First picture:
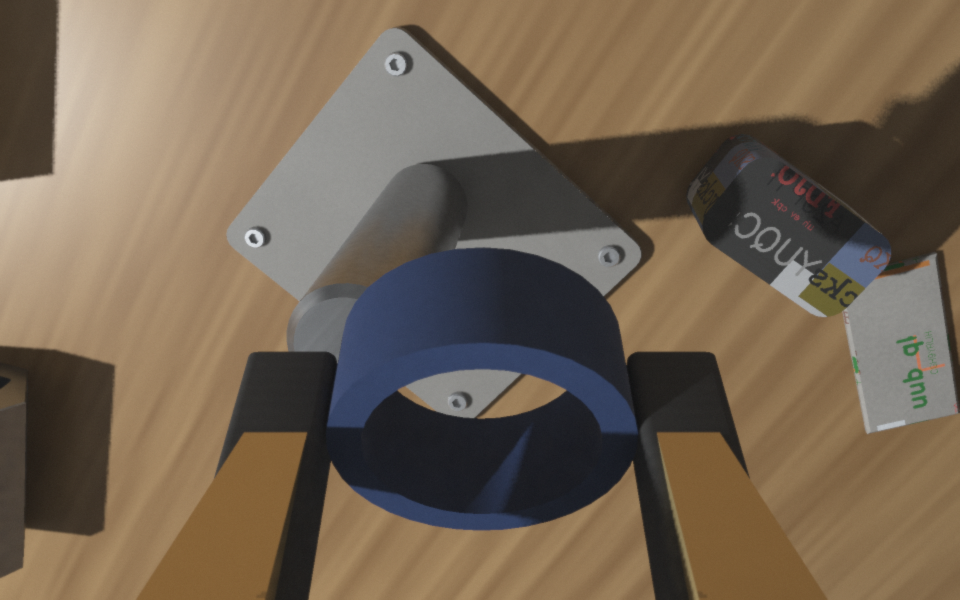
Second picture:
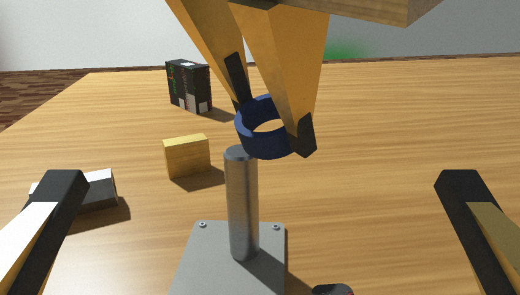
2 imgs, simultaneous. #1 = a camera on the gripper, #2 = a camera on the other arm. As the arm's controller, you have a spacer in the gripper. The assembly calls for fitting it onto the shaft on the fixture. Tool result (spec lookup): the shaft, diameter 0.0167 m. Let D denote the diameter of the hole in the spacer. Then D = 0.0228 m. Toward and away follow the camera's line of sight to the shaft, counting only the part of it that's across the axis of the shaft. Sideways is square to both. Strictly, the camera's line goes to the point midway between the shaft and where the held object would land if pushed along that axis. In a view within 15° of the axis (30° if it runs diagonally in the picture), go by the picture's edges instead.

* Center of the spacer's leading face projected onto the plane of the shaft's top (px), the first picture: x=490, y=306
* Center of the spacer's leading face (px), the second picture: x=274, y=135
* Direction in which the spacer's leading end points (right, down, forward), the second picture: [0.24, 0.71, 0.66]
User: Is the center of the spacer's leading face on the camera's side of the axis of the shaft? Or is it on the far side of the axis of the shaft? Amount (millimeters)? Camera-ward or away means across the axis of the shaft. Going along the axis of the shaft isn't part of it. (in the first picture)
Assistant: 12 mm to the camera's side
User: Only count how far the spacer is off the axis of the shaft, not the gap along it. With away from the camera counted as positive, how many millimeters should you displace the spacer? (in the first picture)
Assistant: 12 mm
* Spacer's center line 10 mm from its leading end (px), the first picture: x=481, y=427
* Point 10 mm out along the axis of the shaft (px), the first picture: x=327, y=388
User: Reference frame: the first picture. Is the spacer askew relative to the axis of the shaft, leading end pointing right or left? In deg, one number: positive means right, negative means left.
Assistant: -12
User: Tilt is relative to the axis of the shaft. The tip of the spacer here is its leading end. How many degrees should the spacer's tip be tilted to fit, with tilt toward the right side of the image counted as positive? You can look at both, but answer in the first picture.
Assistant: 12°
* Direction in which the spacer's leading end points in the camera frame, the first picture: [0.00, -0.69, 0.73]
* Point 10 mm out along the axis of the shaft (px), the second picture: x=239, y=131
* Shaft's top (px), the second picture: x=240, y=150
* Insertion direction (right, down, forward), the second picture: [0.01, 0.90, 0.44]
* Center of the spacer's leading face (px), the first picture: x=481, y=351
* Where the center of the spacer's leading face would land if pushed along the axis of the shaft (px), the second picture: x=274, y=160
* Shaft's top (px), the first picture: x=348, y=349
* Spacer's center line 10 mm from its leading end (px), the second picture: x=269, y=118
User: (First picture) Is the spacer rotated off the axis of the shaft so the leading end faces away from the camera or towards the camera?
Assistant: Towards
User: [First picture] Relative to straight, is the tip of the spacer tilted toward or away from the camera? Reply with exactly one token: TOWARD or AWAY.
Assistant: TOWARD
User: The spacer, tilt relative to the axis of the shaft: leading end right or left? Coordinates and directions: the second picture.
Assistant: Right
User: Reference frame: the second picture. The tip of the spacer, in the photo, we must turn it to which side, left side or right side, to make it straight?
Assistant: left
